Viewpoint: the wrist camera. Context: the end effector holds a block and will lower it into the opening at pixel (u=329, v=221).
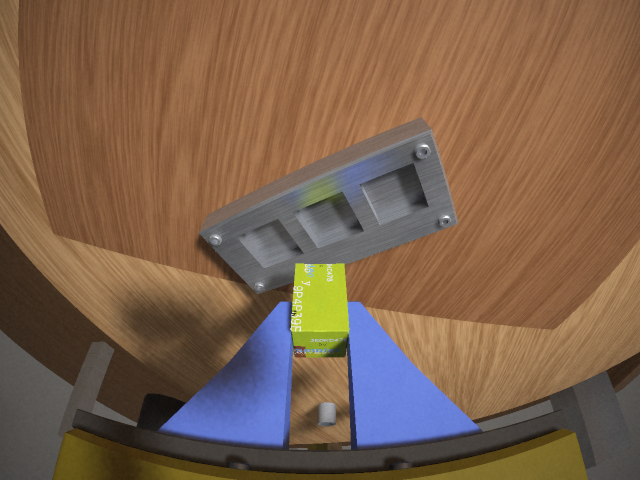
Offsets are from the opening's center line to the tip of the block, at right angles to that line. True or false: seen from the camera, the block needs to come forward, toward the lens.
True
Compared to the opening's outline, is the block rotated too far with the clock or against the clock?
with
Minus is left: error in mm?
-3 mm
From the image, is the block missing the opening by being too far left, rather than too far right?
Yes
